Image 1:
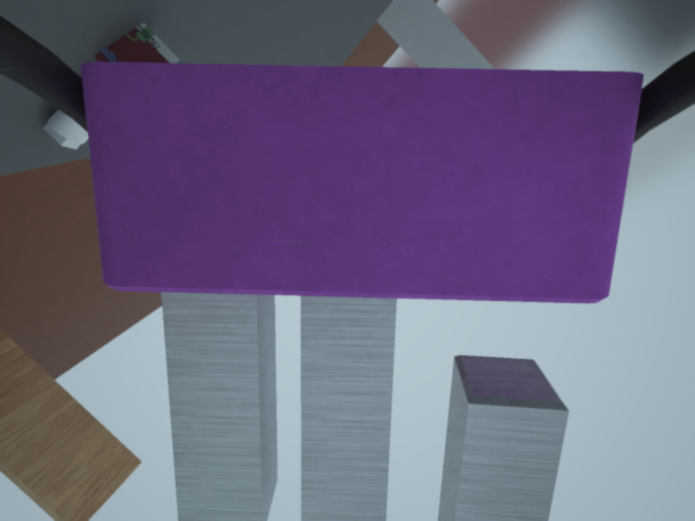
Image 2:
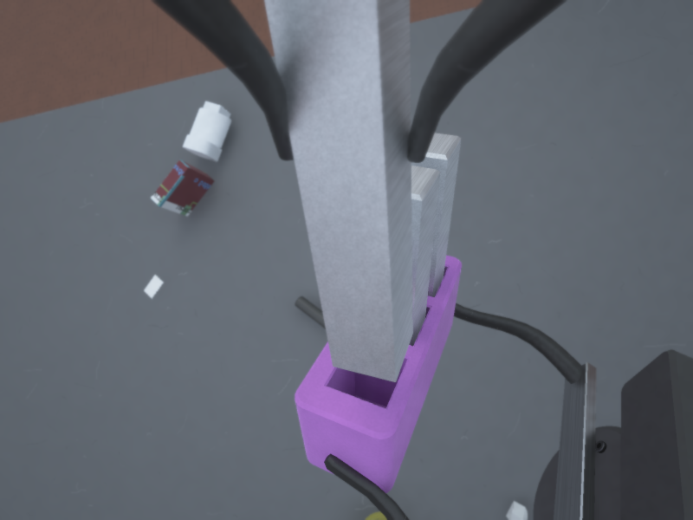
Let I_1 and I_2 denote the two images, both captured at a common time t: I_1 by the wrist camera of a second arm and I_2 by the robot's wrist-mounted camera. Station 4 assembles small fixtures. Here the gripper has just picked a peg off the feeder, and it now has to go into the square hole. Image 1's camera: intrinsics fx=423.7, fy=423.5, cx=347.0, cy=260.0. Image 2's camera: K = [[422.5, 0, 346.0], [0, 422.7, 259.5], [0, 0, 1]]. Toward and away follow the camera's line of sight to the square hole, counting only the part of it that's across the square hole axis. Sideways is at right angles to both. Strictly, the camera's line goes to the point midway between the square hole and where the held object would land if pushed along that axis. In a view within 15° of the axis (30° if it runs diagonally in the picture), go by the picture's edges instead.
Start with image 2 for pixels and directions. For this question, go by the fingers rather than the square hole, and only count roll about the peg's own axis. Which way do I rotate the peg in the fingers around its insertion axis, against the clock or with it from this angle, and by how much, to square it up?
Against the clock, 20°

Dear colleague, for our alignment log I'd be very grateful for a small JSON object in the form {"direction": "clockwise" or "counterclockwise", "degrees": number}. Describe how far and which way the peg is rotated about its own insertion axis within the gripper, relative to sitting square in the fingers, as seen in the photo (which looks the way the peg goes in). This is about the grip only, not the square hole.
{"direction": "clockwise", "degrees": 20}

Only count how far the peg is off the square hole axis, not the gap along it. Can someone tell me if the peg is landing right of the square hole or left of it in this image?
It's landing right of it.

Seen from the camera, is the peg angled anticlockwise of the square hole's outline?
Yes

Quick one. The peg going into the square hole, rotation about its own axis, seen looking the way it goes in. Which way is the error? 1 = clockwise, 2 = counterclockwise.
2

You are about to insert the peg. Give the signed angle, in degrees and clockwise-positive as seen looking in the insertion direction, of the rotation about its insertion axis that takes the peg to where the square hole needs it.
+4°

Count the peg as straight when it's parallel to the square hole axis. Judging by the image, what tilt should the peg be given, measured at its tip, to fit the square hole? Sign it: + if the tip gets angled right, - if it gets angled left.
-3°

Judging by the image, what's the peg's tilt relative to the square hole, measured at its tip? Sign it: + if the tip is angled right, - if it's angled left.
3°

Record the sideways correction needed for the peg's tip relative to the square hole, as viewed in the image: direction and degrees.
Left, 3°

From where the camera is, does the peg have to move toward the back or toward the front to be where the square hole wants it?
back

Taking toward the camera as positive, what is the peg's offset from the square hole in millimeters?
8 mm
